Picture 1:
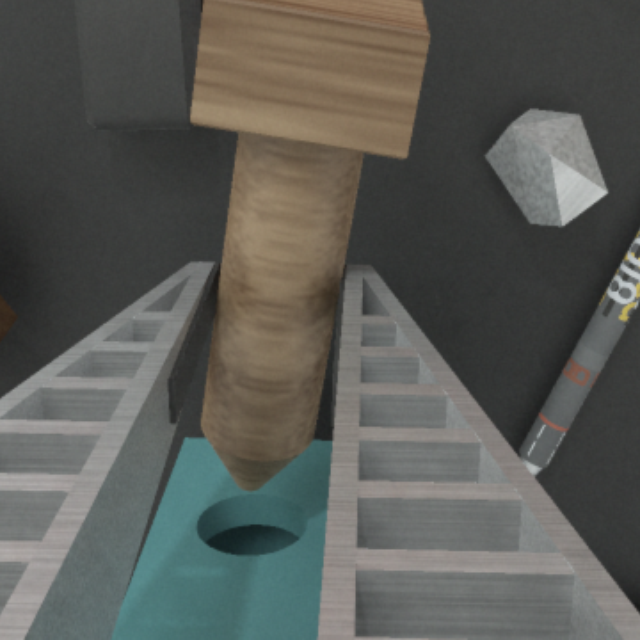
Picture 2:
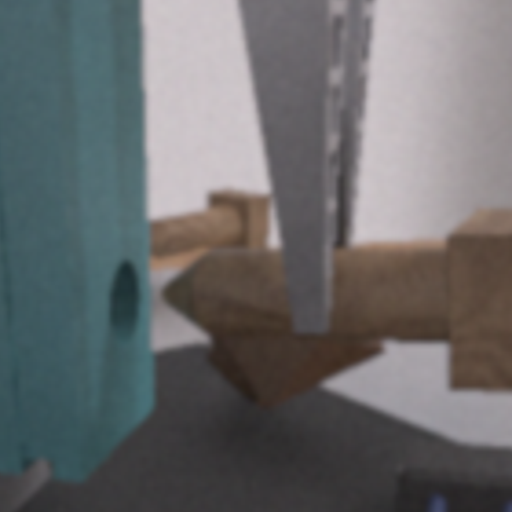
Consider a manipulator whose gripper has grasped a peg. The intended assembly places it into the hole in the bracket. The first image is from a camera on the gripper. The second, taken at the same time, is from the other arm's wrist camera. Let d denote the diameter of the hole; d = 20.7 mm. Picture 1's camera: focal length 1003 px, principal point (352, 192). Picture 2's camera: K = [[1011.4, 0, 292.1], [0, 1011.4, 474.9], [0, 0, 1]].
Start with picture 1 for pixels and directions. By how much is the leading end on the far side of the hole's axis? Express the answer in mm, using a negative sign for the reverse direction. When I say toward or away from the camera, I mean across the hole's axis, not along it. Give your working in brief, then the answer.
Picture 1: leading end at (249, 483), hole at (252, 523)
Picture 2: leading end at (166, 293), hole at (125, 303)
Let g be the gap along the axis, d the offset away from picture 1's camera, and s the offset to the right in picture 1
s ≈ -0.5 mm
In picture 1 it looks 7.0 mm out along the axis: 0.85 g + 0.53 d = 7.0
In picture 2 it looks -3.1 mm across the axis (down is positive): 0.92 d + 0.39 s = -3.1
Solving: g = 10.2 mm, d = -3.2 mm
Final answer: -3.2

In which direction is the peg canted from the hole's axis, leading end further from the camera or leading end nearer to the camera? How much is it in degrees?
further, 7 degrees

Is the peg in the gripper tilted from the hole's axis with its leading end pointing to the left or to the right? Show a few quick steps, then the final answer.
Leading end at (249, 483)
50 mm back along its center line: (288, 231)
If it were straight, that would be at (245, 216)
The difference has a component of 41.3 px to the right
At about 6.01 px/mm, that's 41.3 / 6.01 = 6.9 mm
Its tail end leans asin(6.9 / 50) = 8° that way, so its leading end points to the left
Final answer: left
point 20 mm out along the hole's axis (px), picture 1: (251, 425)
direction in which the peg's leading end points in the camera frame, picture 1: [-0.16, 0.93, 0.34]
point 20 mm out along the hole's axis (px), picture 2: (206, 310)
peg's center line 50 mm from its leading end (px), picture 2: (370, 295)
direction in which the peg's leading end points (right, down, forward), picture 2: [-0.93, -0.07, 0.35]
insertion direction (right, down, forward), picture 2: [-0.98, -0.11, 0.17]
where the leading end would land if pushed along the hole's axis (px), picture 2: (124, 290)
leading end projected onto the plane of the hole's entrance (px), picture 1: (249, 532)
